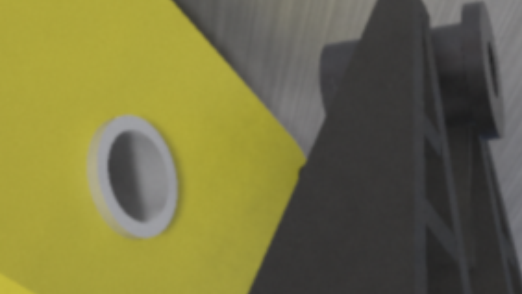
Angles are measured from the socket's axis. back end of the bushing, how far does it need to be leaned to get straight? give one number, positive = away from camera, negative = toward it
-7°
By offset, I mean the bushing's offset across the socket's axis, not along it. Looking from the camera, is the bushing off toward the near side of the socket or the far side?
Near side
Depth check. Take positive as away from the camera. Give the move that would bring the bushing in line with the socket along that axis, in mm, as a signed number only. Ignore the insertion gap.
+4
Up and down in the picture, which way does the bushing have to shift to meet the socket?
Down
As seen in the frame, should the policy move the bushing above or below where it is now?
Below
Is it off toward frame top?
Yes
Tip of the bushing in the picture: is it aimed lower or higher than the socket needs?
higher
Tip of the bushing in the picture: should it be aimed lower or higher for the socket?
lower
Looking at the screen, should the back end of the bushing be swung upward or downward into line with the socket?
upward
